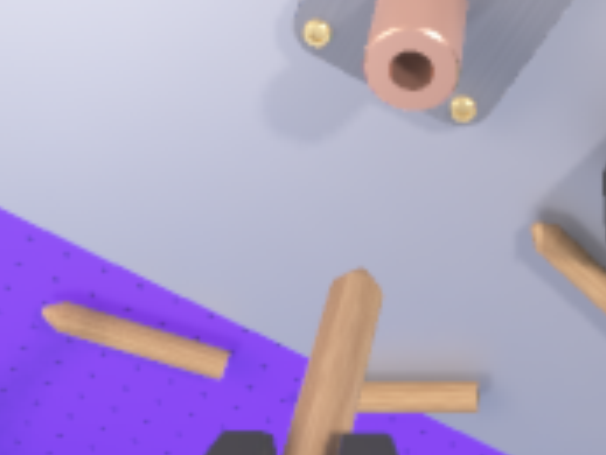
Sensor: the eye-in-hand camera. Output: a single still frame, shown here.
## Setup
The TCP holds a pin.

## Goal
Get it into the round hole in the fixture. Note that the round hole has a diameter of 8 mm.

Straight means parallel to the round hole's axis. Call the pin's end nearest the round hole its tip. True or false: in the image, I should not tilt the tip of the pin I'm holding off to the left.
False

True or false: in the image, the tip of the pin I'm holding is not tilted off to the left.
True

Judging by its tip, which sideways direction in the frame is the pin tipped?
Right

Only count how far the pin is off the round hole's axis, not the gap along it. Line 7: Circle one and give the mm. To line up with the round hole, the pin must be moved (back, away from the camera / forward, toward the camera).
Forward, toward the camera, 3 mm

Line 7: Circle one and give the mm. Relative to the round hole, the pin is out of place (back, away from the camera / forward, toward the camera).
Back, away from the camera, 3 mm

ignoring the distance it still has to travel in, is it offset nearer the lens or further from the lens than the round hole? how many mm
further from the lens, 3 mm

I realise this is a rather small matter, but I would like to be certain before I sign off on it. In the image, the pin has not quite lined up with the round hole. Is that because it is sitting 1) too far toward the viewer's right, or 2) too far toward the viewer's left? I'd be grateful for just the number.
2

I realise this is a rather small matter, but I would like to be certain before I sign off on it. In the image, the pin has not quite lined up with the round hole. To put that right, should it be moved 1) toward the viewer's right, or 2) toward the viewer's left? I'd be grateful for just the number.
1
